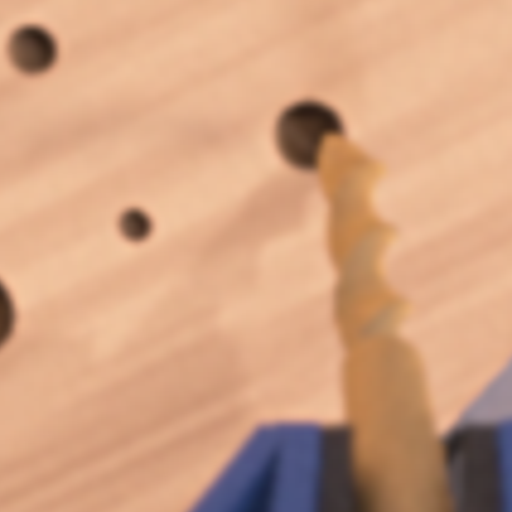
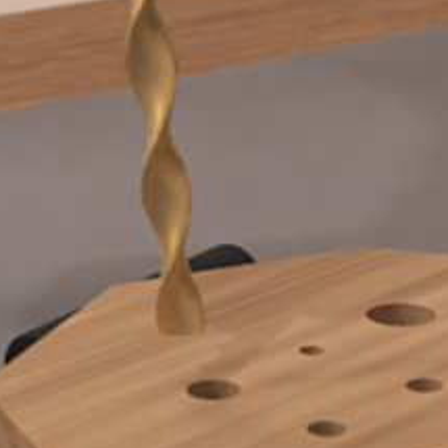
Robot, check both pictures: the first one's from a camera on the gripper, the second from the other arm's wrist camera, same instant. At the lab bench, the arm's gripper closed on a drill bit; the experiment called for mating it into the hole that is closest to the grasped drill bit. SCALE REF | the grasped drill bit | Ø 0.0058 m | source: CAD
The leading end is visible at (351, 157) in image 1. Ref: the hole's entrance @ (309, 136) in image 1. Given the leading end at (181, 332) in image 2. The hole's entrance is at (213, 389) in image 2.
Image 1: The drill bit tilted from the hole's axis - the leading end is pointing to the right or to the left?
Left
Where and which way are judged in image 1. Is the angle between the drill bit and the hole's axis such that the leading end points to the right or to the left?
Left
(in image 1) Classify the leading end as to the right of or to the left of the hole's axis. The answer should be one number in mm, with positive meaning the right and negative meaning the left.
3.8
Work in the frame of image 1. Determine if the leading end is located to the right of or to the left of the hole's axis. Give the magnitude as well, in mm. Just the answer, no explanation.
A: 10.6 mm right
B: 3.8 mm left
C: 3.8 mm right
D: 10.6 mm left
C
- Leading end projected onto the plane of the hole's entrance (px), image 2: (182, 393)
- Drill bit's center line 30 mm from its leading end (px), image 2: (152, 73)
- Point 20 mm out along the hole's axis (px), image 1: (299, 195)
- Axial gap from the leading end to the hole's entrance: 7.8 mm
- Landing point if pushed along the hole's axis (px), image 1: (353, 136)
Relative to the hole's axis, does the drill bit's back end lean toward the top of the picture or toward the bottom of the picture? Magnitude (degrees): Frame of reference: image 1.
Down, 5 deg
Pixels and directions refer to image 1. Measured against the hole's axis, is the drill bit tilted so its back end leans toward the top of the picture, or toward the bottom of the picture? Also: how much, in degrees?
Down, 5 deg
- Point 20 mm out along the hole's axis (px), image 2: (212, 227)
